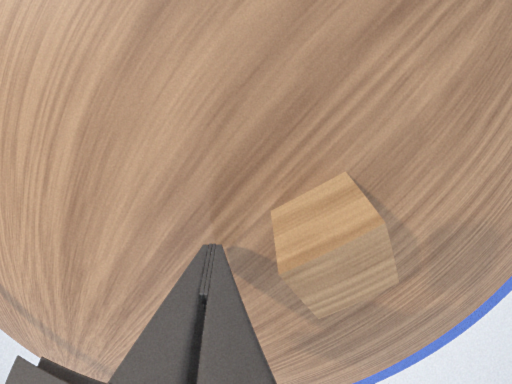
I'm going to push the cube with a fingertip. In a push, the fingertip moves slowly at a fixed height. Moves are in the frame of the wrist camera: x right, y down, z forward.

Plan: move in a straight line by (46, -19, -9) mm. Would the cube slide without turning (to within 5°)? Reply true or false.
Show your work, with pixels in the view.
The push goes from (214, 256) to (309, 222).
In the view, it goes mostly right.
The center of mass is at (334, 246). Projected to the push's height, it's at (327, 229).
The push's line passes above the center of mass.
Pushing right, above the center of mass, turns it clockwise.
Answer: false
